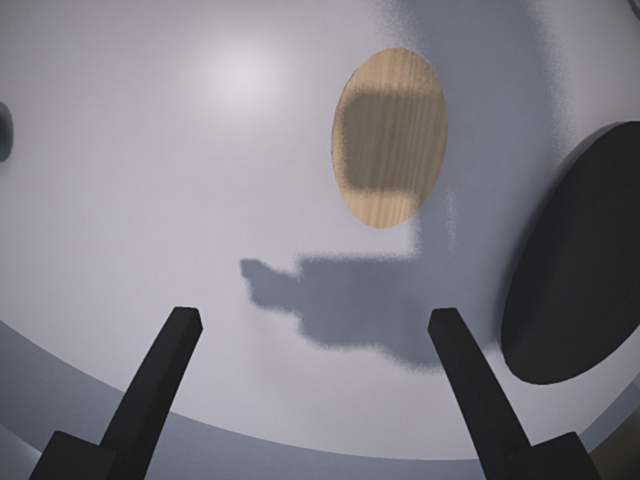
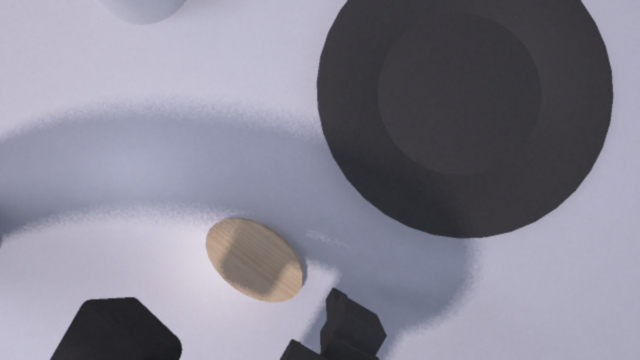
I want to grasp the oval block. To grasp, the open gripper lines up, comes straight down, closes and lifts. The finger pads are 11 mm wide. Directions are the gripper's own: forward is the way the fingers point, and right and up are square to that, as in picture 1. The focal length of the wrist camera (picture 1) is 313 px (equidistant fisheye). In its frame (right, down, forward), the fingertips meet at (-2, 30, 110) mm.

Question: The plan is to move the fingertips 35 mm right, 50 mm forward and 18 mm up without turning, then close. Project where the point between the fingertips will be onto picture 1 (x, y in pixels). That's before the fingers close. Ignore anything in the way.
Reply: (388, 225)

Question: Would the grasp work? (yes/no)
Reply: no

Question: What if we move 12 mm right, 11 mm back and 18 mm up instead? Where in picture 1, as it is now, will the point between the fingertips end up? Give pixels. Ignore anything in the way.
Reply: (354, 302)

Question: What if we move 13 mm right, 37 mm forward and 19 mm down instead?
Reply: (341, 306)

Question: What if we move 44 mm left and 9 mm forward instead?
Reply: (205, 305)

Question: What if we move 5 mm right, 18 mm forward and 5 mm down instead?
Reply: (326, 306)
